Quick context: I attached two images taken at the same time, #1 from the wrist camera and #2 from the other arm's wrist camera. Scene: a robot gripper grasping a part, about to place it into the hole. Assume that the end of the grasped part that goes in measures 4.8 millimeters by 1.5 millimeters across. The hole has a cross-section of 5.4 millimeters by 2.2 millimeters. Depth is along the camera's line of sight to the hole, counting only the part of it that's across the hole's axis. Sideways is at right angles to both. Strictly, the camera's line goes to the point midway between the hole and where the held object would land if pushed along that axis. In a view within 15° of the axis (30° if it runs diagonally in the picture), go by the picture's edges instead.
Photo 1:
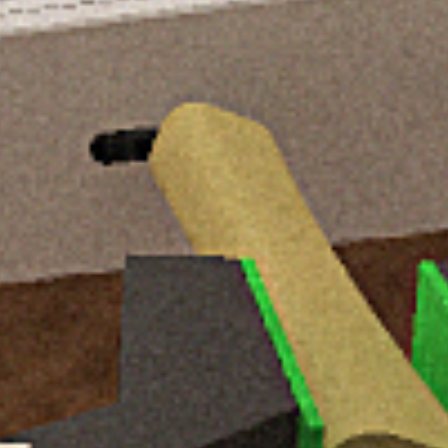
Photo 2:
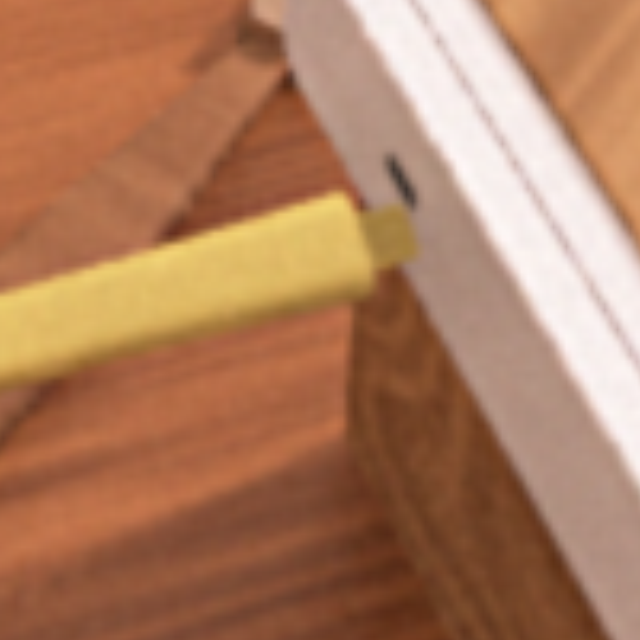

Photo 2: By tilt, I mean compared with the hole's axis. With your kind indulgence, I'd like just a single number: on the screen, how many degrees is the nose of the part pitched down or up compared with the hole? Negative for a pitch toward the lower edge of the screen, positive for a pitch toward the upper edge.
-2°
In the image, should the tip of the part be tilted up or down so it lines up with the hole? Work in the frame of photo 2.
up
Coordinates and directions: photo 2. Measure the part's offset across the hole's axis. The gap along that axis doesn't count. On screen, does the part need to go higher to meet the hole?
Yes
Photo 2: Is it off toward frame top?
No
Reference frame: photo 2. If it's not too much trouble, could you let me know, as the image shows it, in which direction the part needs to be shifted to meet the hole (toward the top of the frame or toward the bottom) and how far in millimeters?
Toward the top of the frame, 3.9 mm
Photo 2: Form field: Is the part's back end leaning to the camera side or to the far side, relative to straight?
The back end leans 3° to the camera side.
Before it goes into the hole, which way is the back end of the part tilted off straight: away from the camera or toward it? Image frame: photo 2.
The back end is tilted 3° toward the camera.
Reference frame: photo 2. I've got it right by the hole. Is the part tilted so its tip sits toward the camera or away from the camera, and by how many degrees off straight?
Tip away from the camera, 3°
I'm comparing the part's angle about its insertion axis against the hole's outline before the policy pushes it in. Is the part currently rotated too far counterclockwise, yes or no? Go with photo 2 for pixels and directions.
No.
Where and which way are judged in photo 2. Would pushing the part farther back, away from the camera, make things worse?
No
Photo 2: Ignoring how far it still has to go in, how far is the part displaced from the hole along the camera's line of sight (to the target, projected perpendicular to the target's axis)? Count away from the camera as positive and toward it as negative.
-3.4 mm
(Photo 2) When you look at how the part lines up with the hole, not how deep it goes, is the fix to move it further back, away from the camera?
Yes
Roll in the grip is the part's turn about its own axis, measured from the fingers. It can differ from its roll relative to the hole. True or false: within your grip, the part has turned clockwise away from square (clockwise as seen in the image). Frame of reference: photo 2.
True
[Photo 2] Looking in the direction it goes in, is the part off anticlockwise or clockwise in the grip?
clockwise
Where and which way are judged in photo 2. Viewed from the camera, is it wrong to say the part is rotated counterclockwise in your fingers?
Yes
